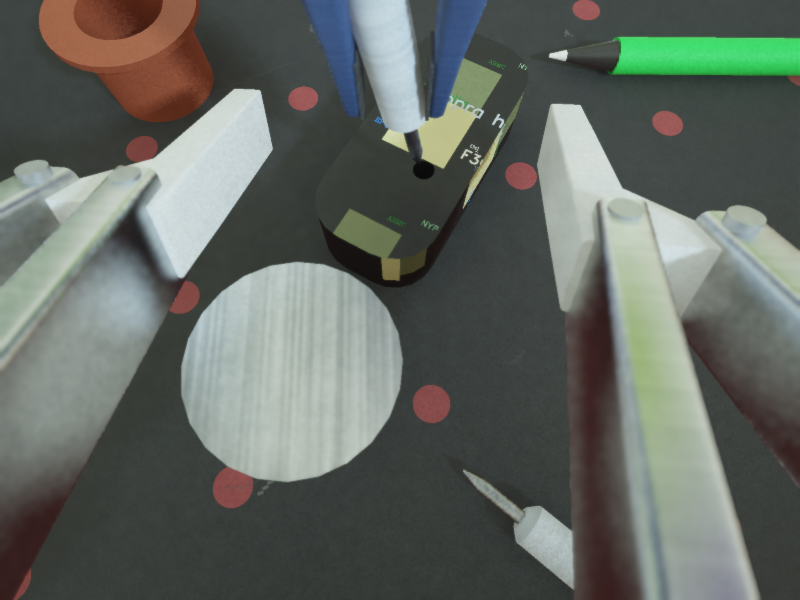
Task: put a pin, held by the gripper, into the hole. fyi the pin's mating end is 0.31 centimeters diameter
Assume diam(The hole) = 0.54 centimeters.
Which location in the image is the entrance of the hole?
(423, 169)

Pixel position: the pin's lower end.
(419, 164)

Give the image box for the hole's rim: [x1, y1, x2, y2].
[412, 160, 434, 179]

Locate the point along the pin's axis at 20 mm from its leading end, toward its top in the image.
(403, 104)

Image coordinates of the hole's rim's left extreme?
(412, 169)

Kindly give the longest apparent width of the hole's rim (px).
22

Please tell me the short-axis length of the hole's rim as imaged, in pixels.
19

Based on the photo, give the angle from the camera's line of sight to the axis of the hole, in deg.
35

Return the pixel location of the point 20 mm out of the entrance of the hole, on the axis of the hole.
(429, 112)

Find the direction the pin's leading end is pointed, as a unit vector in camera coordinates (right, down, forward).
[0.19, 0.29, 0.94]

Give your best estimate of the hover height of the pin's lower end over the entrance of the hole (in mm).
7.0

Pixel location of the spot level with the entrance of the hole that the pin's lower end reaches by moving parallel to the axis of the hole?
(417, 181)

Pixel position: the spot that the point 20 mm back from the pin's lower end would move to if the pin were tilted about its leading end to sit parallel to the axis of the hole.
(423, 100)

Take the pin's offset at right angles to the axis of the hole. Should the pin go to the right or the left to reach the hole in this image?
The right

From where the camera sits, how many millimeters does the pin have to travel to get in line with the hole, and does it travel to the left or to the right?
1.2 mm, to the right

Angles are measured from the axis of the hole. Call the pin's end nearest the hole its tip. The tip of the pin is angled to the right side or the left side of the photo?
It is angled to the right side.

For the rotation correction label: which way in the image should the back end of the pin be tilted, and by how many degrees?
Right, 11°

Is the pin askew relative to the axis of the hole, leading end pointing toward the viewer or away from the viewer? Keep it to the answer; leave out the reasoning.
away

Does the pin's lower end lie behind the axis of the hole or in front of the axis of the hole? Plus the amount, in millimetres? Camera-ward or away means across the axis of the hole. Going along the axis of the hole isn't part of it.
3.4 mm in front
